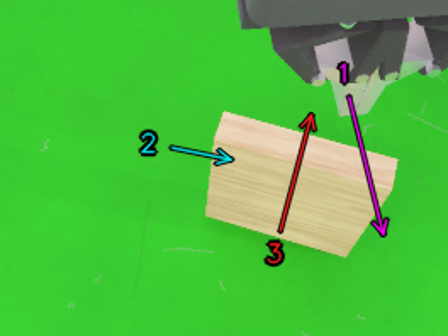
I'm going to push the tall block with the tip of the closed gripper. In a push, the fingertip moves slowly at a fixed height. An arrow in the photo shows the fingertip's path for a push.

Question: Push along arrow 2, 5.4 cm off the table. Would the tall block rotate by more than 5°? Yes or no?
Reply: No
